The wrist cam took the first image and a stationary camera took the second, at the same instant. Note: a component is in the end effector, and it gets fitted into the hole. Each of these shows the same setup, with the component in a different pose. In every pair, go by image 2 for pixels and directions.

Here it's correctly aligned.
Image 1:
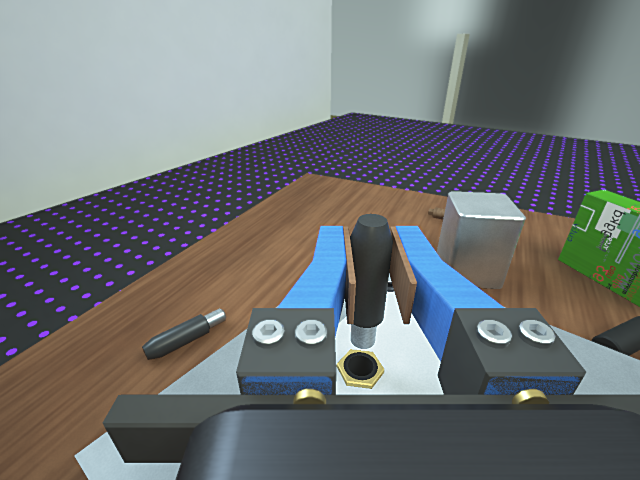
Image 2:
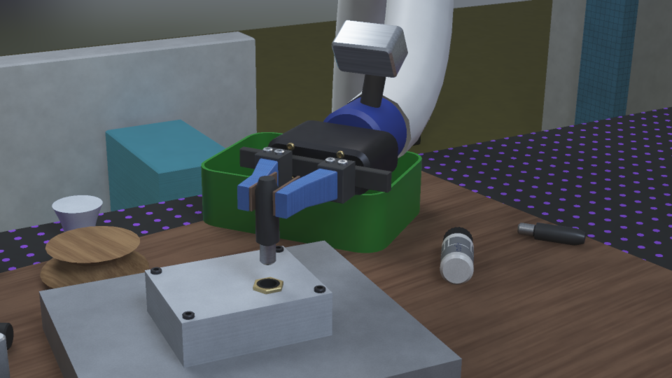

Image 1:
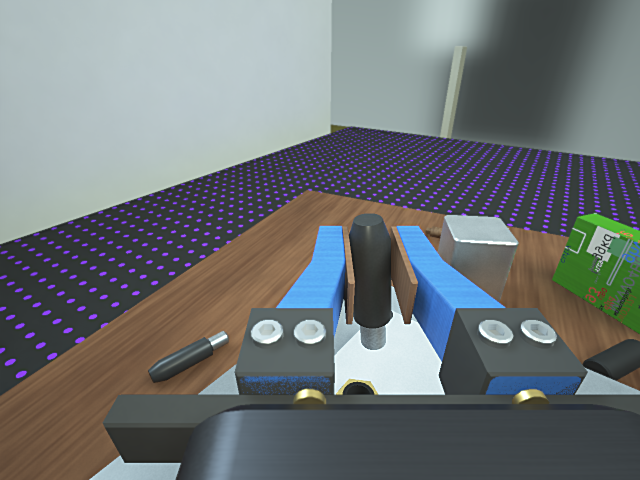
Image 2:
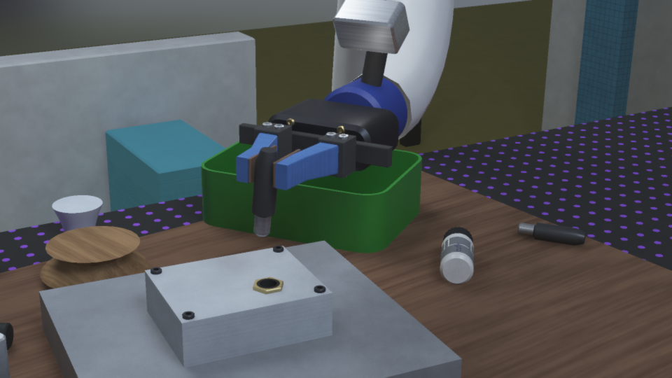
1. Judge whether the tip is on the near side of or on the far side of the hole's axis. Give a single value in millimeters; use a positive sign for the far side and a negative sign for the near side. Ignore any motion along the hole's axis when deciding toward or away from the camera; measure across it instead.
2.1
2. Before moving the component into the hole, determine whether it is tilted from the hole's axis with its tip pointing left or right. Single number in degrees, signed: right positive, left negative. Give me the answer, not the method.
-5
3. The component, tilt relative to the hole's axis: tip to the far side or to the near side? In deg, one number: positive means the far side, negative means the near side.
3
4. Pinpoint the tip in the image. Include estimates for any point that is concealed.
[261, 234]
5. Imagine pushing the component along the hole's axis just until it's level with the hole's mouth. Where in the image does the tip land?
[262, 282]
